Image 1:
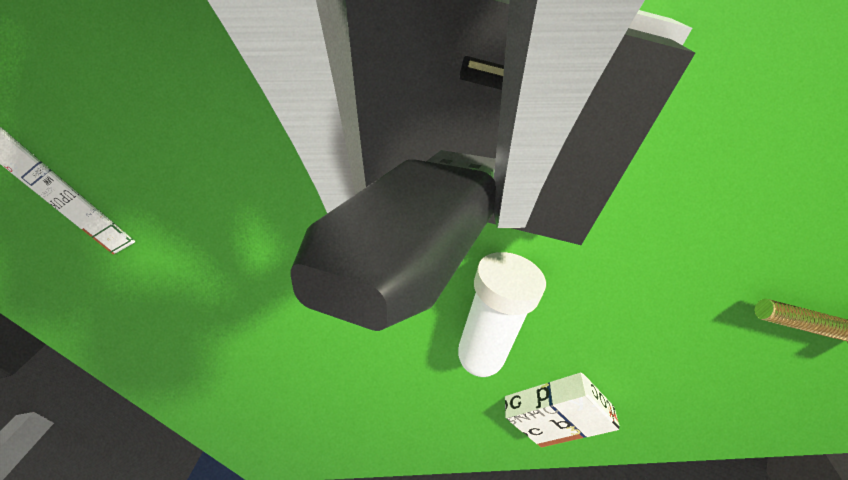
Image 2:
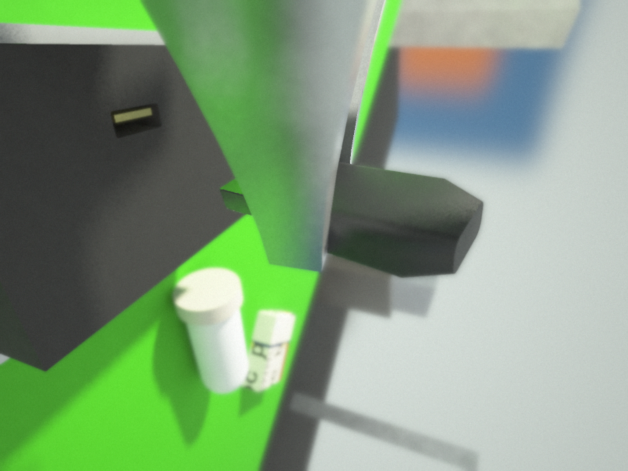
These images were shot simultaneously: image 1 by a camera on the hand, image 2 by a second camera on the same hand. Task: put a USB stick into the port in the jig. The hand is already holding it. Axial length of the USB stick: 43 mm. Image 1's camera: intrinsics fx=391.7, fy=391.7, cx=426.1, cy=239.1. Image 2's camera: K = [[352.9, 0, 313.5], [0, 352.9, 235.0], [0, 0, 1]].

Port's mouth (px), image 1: (489, 74)
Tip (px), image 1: (469, 165)
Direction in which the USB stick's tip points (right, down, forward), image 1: [0.40, -0.46, 0.79]
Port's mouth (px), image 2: (138, 119)
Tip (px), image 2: (244, 183)
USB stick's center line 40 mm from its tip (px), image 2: (447, 231)
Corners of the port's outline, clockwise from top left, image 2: (109, 111), (157, 102), (162, 126), (116, 138)
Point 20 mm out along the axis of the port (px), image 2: (222, 127)
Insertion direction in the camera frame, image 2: [-0.94, -0.17, 0.30]
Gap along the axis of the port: 24.1 mm
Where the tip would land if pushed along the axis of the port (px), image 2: (147, 169)
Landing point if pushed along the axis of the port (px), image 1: (473, 119)
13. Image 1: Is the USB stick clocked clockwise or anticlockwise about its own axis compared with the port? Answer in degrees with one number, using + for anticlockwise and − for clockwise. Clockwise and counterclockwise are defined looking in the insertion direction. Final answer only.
12
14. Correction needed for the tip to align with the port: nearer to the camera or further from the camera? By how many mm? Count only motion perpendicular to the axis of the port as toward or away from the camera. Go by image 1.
Nearer, 10.0 mm
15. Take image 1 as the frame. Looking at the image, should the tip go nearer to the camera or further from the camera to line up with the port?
Nearer
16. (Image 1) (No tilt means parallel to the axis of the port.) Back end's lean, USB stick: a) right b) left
b
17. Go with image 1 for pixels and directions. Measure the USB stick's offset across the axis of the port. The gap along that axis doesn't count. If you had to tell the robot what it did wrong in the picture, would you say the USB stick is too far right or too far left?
I'd say it's too far left.
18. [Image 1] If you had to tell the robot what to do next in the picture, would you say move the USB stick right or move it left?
I'd say move it right.
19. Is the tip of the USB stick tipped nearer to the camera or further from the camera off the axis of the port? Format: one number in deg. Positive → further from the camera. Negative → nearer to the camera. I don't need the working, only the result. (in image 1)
8
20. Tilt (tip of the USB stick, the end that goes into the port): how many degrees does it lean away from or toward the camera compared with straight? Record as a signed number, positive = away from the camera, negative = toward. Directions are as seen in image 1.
8°
